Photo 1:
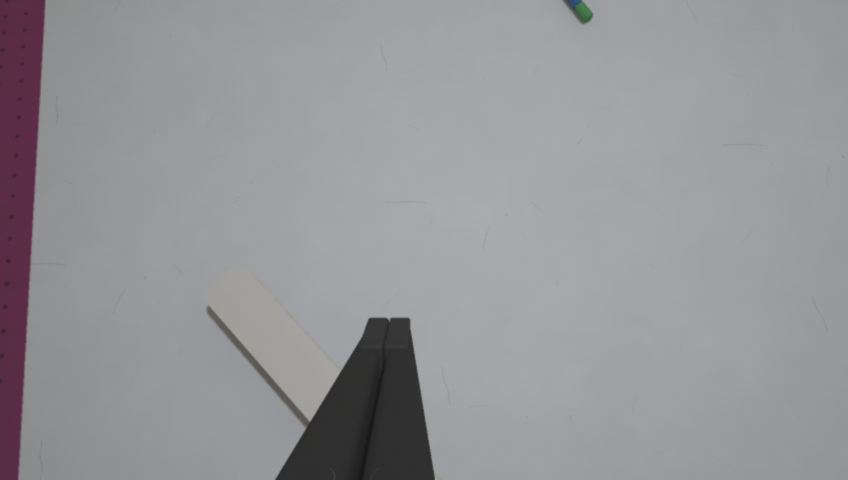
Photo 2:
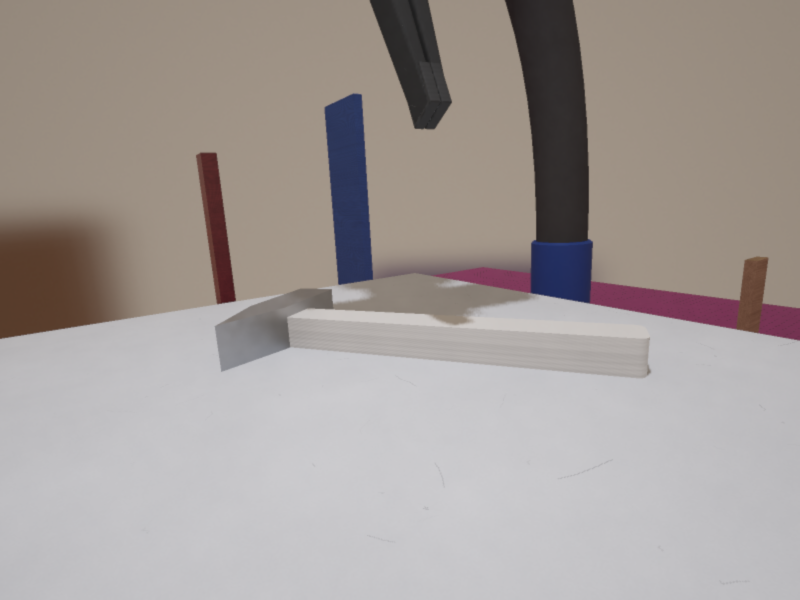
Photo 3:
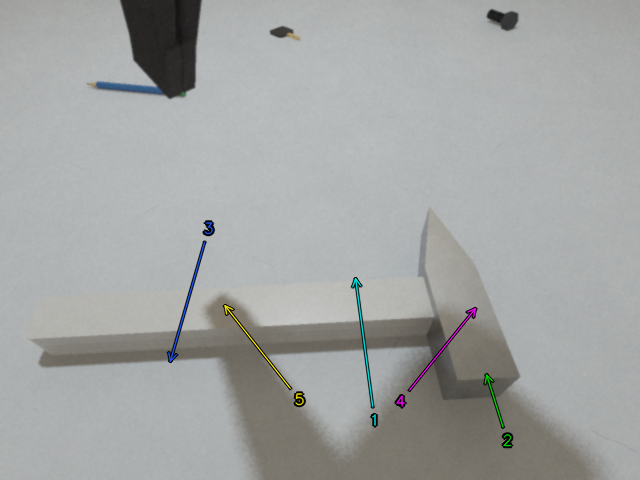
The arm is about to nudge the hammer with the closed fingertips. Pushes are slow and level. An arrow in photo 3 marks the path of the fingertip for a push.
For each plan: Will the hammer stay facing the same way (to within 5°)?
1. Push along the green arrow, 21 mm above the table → Yes.
